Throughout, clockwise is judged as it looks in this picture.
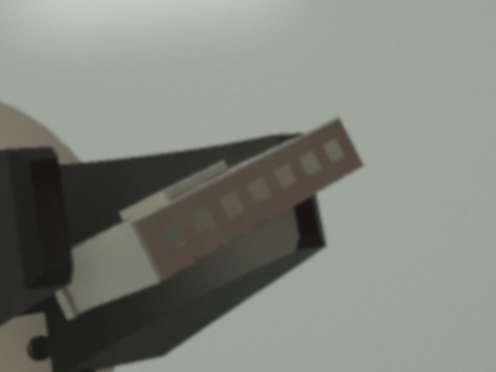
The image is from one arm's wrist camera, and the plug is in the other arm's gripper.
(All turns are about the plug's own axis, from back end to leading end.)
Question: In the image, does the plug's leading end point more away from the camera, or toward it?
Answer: Toward
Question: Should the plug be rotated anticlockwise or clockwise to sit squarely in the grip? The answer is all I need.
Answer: Clockwise
